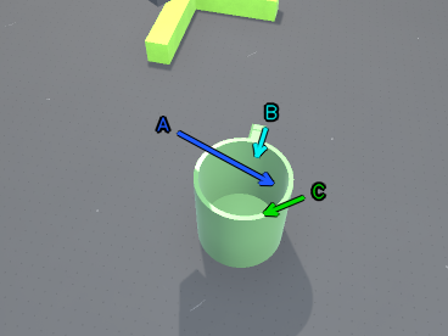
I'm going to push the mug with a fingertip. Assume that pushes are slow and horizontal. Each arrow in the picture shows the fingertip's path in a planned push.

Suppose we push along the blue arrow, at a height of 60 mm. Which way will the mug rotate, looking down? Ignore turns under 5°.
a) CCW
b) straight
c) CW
c
